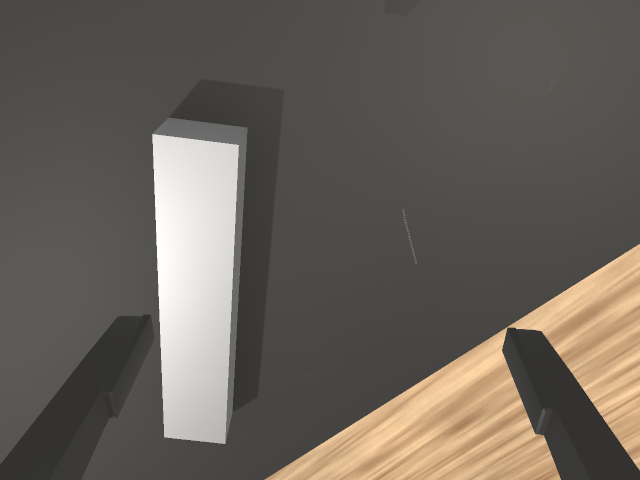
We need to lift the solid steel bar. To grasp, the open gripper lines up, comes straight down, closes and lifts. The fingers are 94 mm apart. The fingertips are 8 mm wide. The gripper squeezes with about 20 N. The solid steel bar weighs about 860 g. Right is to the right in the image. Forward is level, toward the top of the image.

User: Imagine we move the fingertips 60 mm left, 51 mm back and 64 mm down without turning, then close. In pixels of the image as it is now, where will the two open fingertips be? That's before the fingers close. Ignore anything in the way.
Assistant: (78, 323) and (298, 331)

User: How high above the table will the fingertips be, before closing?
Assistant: 32 mm

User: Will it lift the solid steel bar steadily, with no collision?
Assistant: No.
